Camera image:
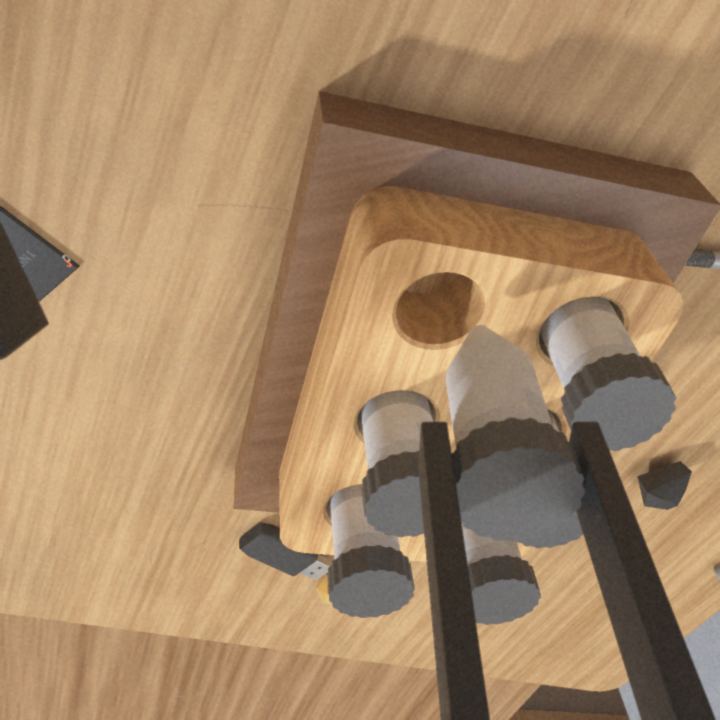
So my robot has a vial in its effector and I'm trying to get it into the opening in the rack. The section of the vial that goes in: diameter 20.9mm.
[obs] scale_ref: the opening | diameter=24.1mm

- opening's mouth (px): (441, 312)
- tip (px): (479, 333)
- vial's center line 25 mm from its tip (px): (493, 393)
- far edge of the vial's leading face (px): (481, 341)
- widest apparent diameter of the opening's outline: 91 px
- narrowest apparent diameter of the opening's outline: 70 px
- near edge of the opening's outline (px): (429, 277)
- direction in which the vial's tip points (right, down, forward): [0.00, -0.58, 0.81]
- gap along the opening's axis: 9.4 mm
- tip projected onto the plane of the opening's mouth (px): (472, 311)
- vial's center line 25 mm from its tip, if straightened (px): (502, 400)
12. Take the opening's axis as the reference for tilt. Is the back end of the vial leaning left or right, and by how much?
Left, 3°
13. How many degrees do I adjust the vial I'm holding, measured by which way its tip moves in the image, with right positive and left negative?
-3°
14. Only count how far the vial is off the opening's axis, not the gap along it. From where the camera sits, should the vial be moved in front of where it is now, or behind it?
in front
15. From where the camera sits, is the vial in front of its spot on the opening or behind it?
behind
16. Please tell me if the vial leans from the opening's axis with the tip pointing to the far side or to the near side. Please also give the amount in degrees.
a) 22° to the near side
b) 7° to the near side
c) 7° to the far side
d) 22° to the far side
c
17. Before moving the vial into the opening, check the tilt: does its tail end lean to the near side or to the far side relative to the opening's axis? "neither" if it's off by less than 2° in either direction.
near side
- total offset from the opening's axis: 8.5 mm
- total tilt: 7°
